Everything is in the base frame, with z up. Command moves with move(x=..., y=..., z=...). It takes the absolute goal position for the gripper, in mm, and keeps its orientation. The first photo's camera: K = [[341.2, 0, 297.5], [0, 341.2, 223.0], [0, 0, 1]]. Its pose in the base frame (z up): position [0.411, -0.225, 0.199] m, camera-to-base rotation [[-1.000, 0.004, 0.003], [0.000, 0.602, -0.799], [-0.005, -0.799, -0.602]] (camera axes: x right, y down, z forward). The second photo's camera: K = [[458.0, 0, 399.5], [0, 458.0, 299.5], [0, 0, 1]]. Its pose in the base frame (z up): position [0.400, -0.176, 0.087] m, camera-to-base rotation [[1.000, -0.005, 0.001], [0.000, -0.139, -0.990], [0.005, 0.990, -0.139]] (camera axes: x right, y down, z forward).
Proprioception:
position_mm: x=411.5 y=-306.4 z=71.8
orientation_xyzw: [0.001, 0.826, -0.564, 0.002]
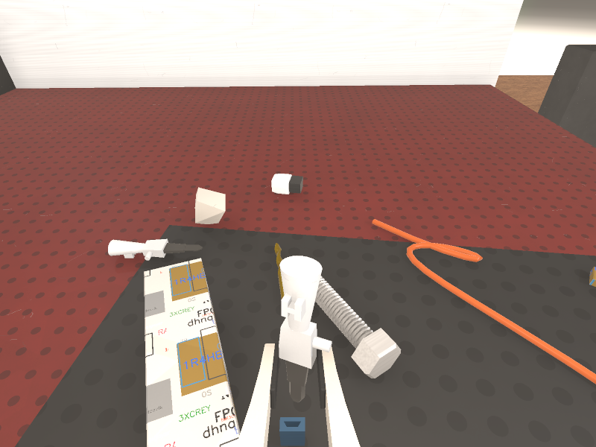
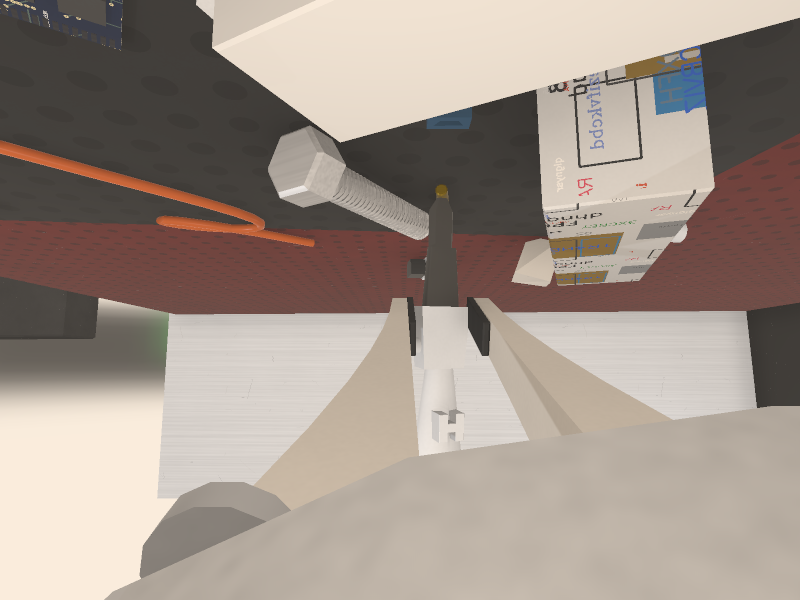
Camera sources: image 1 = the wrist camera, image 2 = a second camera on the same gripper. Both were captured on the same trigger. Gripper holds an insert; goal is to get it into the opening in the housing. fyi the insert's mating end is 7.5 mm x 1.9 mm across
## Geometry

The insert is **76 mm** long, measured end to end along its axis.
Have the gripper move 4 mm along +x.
move(x=415.5, y=-306.4, z=71.8)

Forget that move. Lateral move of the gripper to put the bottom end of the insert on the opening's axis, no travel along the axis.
move(x=413.5, y=-305.8, z=71.8)
